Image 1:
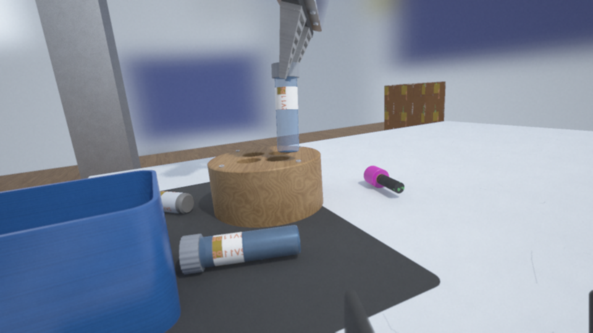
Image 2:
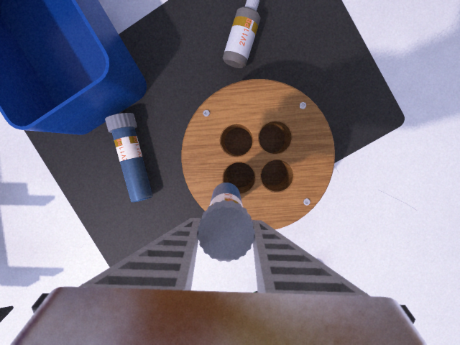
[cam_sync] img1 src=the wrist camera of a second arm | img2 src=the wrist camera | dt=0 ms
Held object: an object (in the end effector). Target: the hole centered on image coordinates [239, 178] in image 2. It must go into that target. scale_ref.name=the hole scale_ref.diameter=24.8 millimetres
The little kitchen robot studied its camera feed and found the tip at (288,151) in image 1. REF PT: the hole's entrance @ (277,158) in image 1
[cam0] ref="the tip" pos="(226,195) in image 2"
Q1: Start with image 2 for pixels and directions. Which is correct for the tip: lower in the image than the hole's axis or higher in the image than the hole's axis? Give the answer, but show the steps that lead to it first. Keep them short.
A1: Tip at (226,195), hole at (239,178)
Gap along the axis ≈ 8.4 mm
Pushed straight in, it lands at (227,194)
Its miss has a component of 16.0 px toward the bottom of the picture
Scale that way ≈ 1.26 px/mm
Offset = 16.0 / 1.26 = 12.7 mm
Final answer: Lower
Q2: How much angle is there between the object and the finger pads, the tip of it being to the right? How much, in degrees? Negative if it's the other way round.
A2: 0
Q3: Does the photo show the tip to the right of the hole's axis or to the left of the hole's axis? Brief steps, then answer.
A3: Tip at (226,195), hole at (239,178)
Gap along the axis ≈ 8.4 mm
Pushed straight in, it lands at (227,194)
Its miss has a component of 12.1 px to the left
Scale that way ≈ 1.27 px/mm
Offset = 12.1 / 1.27 = 9.5 mm
Final answer: Left
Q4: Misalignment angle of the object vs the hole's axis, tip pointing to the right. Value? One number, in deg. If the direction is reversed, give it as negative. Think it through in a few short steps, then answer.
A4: Tip at (226,195)
50 mm back along its center line: (226,214)
If it were straight, that would be at (219,211)
The difference has a component of 6.7 px to the right
At about 1.75 px/mm, that's 6.7 / 1.75 = 3.8 mm
Its rear end leans asin(3.8 / 50) = 4° that way, so its tip points to the left
Final answer: -4
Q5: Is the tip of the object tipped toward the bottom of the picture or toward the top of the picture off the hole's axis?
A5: Up
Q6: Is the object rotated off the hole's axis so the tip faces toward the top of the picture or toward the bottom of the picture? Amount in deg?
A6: 2° up
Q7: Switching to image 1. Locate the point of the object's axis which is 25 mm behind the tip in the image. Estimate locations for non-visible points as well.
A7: (287,125)
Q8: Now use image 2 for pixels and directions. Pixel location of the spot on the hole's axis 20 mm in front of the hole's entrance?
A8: (238,181)
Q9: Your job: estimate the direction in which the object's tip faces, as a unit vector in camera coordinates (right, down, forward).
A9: [-0.01, -0.14, 0.99]
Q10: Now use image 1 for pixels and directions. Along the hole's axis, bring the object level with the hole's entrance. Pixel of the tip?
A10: (289,159)
